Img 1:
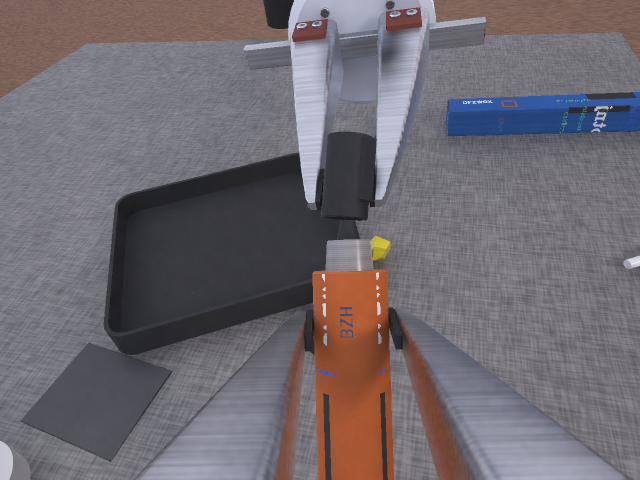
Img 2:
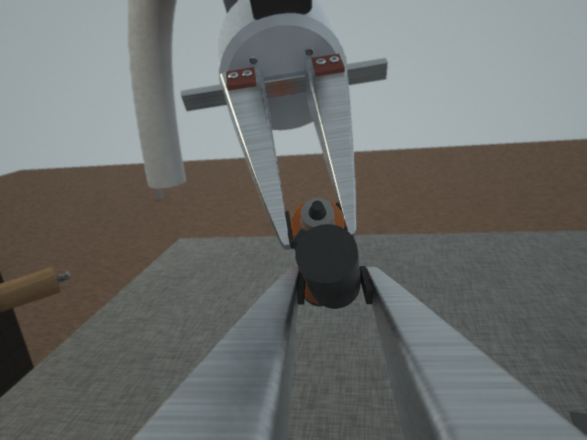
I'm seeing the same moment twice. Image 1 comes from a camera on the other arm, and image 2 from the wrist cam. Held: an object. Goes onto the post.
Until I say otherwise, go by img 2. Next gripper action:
Tilt the object's rear end 6 degrees right, pivoting on its leading end. Shift the object 6.8 mm left and 31.3 mm farther from the camera. Then push it straight on.
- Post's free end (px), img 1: [348, 220]
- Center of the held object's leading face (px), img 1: [344, 218]
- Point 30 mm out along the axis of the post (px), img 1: [344, 120]
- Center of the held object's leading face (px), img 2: [335, 283]
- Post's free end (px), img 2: [317, 205]
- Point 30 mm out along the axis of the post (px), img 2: [316, 161]
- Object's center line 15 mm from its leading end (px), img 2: [331, 269]
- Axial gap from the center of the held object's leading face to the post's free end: 3.4 mm
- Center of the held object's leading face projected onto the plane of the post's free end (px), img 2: [334, 286]
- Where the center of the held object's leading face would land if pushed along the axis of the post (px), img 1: [344, 227]
